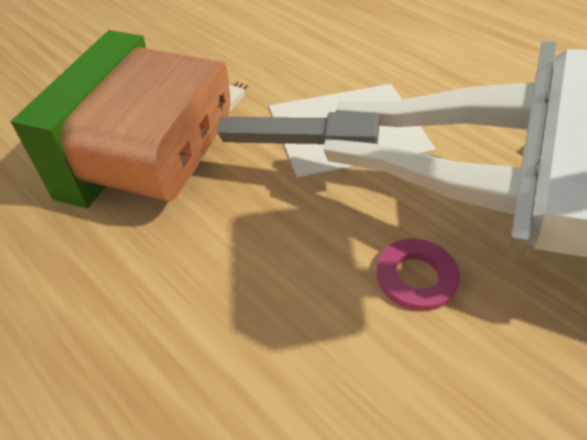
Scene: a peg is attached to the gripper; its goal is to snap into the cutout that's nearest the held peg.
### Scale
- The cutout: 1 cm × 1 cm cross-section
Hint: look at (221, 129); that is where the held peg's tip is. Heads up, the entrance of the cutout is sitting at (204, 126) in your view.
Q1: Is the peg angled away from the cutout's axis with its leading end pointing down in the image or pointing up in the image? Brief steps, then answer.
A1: Leading end at (221, 129)
50 mm back along its center line: (319, 131)
If it were straight, that would be at (317, 149)
The difference has a component of 18.2 px up in the image
At about 2.11 px/mm, that's 18.2 / 2.11 = 8.6 mm
Its rear end leans asin(8.6 / 50) = 10° that way, so its leading end points down in the image
=> Down
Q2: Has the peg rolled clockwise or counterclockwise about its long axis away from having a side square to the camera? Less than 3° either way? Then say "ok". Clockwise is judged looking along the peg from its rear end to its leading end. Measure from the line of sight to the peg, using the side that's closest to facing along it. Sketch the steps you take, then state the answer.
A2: Across its leading end, its midline runs from (219, 137) to (222, 121)
Square to the camera, that would run from (221, 138) to (221, 120)
So it's rolled about 32° clockwise
=> Clockwise
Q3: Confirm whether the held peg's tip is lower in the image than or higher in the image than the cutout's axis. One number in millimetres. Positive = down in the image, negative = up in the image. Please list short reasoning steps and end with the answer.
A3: Leading end at (221, 129), cutout at (204, 126)
Gap along the axis ≈ 9.0 mm
Pushed straight in, it lands at (204, 126)
Its miss has a component of 0.2 px up in the image
Scale that way ≈ 1.99 px/mm
Offset = 0.2 / 1.99 = 0.1 mm
=> -0.1
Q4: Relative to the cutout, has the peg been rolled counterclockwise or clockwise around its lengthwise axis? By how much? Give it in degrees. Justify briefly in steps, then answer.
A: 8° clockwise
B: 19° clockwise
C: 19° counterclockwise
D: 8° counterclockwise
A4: Across its leading end, its midline runs from (219, 137) to (222, 121)
Matched to the cutout, that would run from (218, 135) to (223, 123)
So it's rolled about 19° counterclockwise
=> C
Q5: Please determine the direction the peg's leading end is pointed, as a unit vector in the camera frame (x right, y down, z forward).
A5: [-0.97, -0.05, 0.23]
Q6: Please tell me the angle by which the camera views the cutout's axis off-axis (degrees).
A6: 66°
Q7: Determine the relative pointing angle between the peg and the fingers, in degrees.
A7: 11°
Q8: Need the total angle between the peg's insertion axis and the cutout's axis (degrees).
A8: 10°
